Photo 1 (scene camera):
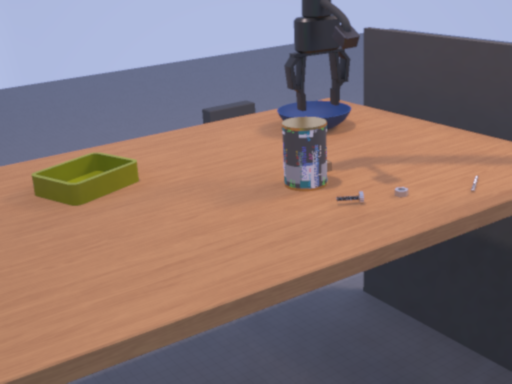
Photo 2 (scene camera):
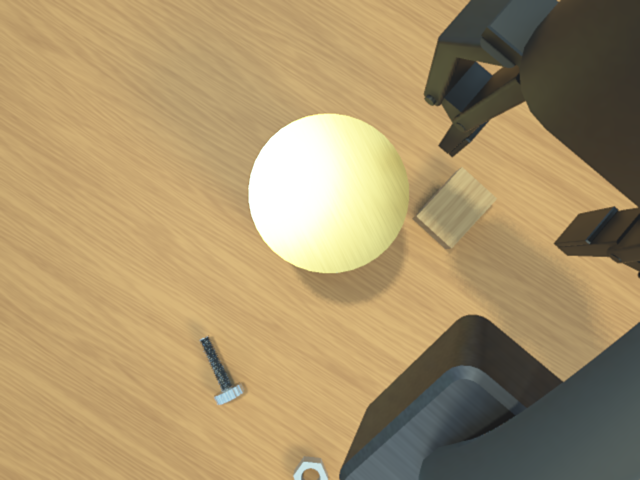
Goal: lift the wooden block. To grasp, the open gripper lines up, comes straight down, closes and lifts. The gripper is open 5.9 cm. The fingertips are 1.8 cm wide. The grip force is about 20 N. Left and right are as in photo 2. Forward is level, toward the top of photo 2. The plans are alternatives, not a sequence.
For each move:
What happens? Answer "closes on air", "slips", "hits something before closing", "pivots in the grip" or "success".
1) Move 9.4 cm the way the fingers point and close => closes on air
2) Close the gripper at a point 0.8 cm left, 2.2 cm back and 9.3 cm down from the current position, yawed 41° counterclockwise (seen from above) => hits something before closing
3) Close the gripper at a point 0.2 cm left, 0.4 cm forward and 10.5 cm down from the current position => success
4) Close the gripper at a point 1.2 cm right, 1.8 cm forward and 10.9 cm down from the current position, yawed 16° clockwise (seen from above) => success
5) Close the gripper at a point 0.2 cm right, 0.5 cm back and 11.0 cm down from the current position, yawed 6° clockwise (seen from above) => success
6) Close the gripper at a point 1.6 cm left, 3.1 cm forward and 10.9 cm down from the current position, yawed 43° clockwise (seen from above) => hits something before closing
